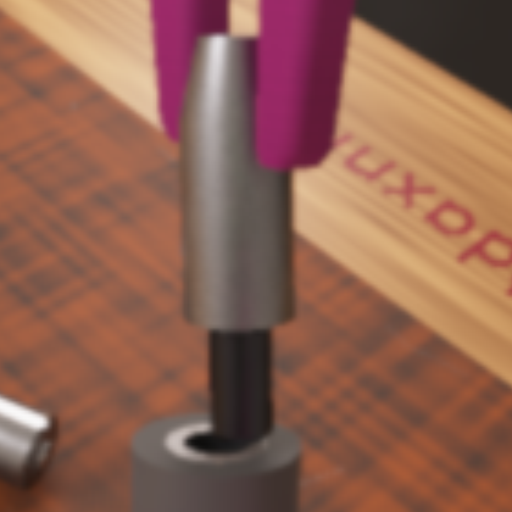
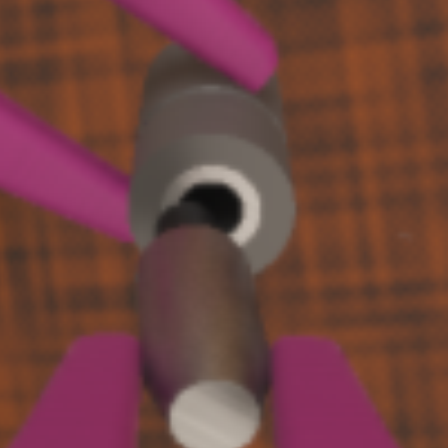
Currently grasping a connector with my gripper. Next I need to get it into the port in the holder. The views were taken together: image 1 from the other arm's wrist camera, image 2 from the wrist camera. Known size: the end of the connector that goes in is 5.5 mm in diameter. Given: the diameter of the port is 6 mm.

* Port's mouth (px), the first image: (216, 442)
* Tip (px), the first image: (242, 438)
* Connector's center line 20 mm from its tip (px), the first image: (237, 213)
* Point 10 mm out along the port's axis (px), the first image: (218, 336)
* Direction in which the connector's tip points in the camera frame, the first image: [0.02, 1.00, -0.01]
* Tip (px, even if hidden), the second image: (185, 226)
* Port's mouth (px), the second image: (211, 210)
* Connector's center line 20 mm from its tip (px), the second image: (200, 324)
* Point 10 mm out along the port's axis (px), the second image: (210, 255)
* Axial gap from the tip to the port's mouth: 1.0 mm
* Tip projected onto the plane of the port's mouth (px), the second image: (185, 222)
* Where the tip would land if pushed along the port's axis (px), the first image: (242, 448)

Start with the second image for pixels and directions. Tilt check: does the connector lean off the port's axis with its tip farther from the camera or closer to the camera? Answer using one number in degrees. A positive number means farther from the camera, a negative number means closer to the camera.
0

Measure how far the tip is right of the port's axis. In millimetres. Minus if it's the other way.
-2.2

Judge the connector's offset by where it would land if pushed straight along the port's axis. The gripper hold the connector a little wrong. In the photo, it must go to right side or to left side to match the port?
Right side

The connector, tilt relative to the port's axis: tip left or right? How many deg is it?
4° left

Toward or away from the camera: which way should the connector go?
Toward the camera

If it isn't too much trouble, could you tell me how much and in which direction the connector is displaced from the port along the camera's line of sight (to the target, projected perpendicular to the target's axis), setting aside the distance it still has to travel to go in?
1.2 mm away from the camera
